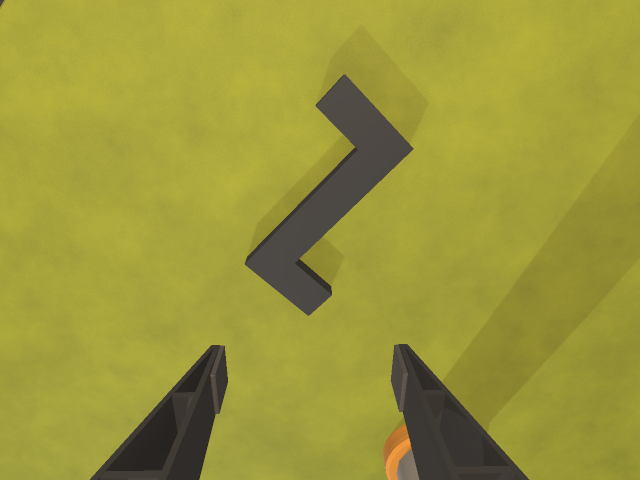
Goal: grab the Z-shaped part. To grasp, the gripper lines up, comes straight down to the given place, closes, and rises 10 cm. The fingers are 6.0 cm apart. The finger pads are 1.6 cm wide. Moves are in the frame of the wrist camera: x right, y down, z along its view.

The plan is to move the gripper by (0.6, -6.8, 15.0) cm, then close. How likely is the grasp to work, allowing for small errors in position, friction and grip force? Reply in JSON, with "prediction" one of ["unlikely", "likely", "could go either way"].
{"prediction": "could go either way"}

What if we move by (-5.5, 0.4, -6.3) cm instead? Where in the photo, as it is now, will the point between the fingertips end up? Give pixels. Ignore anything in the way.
(27, 478)

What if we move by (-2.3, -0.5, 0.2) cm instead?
(248, 348)

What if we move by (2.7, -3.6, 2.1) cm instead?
(375, 259)

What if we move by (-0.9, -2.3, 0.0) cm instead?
(285, 300)

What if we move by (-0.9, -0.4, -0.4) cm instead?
(285, 355)

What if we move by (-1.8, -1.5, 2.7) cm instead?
(270, 308)

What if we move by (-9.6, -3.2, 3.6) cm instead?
(100, 267)

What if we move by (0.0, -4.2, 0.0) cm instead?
(309, 248)
